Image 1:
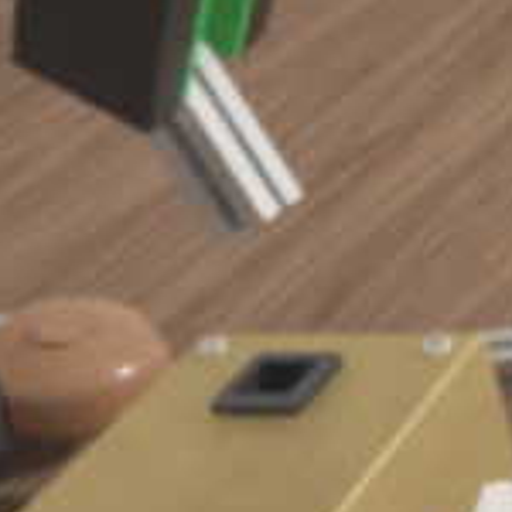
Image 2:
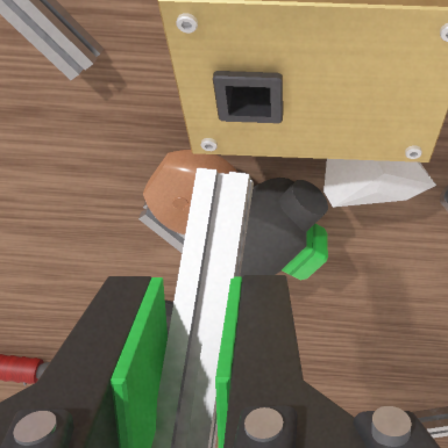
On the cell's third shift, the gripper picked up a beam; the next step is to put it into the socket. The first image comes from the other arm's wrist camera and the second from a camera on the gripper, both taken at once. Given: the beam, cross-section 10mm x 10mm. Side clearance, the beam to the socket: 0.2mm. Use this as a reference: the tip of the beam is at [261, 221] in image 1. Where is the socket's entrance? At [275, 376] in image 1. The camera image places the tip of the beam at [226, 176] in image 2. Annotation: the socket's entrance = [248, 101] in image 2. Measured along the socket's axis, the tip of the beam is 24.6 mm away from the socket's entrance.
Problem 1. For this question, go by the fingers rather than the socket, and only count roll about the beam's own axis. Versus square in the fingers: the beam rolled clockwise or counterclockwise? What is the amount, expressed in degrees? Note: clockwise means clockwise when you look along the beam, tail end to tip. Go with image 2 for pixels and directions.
3° counterclockwise
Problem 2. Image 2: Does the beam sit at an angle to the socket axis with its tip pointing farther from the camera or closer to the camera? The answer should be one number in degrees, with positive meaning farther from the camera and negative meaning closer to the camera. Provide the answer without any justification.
-24
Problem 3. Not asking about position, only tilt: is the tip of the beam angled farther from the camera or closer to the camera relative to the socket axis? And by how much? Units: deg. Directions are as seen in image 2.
24° closer
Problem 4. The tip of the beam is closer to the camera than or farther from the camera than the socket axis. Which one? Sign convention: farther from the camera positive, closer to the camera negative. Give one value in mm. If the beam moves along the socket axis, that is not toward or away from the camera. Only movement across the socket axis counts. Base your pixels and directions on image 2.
-4.6
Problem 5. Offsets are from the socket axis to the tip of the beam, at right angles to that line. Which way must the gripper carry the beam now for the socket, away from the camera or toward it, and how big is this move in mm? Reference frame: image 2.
Away from the camera, 4.6 mm.
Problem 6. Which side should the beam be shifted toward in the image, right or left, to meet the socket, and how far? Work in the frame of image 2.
Right, 2.7 mm
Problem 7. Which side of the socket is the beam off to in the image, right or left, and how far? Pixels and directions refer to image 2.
Left, 2.7 mm
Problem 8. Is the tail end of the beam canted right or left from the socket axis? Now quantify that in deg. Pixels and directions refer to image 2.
1° left
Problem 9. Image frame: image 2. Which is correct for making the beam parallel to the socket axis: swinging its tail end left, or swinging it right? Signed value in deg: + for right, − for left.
1
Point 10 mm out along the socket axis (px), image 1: [255, 318]
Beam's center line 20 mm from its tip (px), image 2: [210, 277]
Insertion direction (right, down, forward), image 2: [0.04, -0.79, 0.62]
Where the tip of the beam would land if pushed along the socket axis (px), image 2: [238, 87]
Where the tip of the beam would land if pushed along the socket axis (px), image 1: [309, 370]
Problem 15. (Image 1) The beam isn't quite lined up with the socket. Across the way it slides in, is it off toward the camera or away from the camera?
toward
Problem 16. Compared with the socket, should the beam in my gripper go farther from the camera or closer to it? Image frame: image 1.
It should go farther from the camera.
